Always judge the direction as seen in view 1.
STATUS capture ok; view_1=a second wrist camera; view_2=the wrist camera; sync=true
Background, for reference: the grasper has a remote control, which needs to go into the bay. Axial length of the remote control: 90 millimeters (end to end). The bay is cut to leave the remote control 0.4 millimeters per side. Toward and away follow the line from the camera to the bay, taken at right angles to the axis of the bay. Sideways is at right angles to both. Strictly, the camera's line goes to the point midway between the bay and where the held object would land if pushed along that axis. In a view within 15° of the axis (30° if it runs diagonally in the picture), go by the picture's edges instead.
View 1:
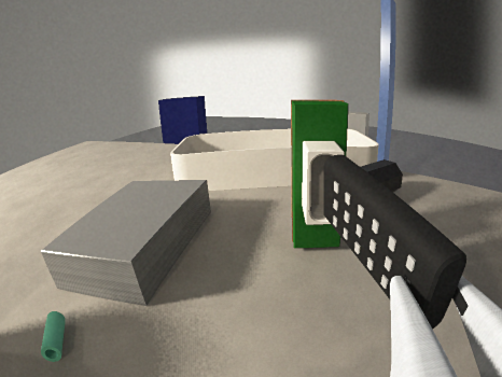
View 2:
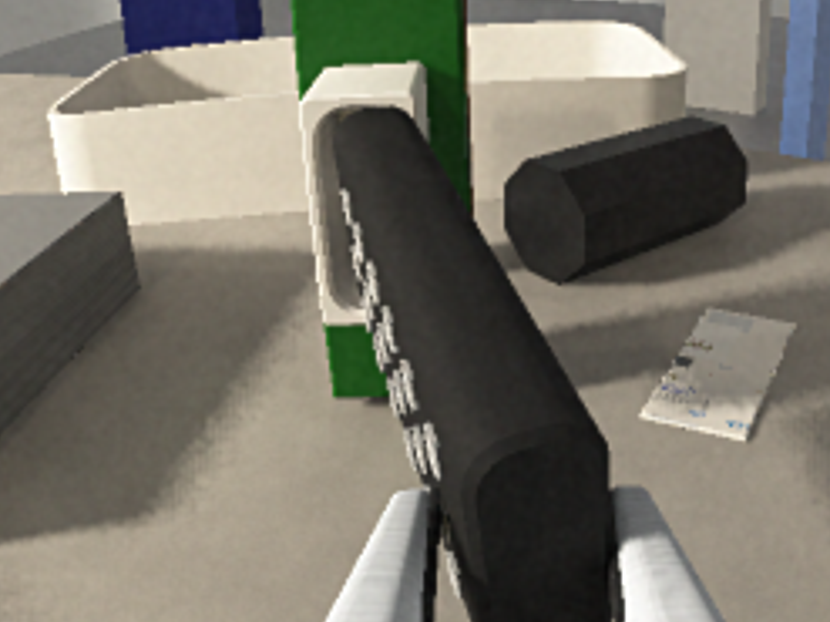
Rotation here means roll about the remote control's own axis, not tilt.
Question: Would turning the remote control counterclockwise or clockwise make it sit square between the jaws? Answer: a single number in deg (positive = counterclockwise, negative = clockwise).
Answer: -3
